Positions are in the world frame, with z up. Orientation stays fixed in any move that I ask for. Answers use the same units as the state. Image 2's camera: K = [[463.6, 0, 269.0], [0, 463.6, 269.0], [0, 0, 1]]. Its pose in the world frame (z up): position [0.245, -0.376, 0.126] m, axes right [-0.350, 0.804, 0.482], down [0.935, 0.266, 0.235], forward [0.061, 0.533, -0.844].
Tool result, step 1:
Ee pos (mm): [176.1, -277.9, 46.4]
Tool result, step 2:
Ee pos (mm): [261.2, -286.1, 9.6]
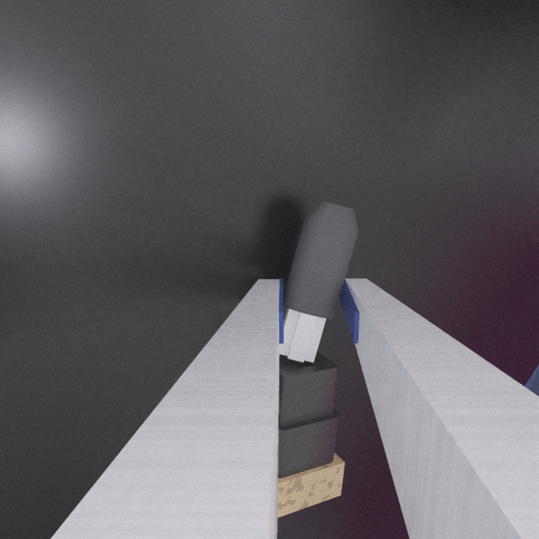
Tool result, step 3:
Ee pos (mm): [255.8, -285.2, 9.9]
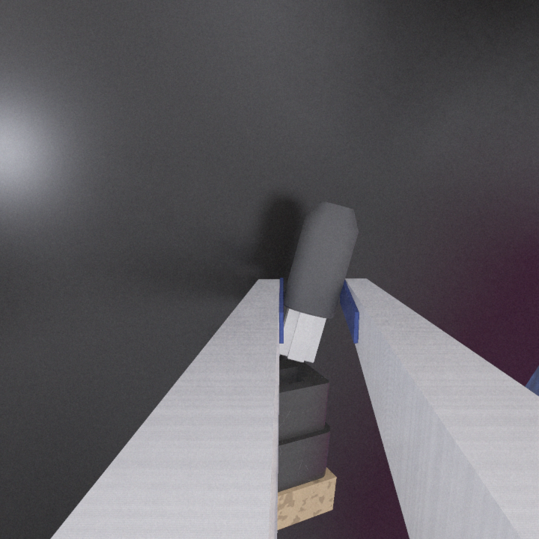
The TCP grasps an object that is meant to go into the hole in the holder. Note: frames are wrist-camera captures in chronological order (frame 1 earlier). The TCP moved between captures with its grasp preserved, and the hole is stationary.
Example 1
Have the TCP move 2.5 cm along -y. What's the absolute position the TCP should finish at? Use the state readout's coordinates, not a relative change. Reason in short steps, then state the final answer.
Now at [255.8, -285.2, 9.9]
Move by [0.0, -25.0, 0.0]
x: 255.8 + 0.0 = 255.8
y: -285.2 - 25.0 = -310.2
z: 9.9 + 0.0 = 9.9
Answer: [255.8, -310.2, 9.9]

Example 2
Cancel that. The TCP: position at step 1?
[176.1, -277.9, 46.4]

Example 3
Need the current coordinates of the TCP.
[255.8, -285.2, 9.9]
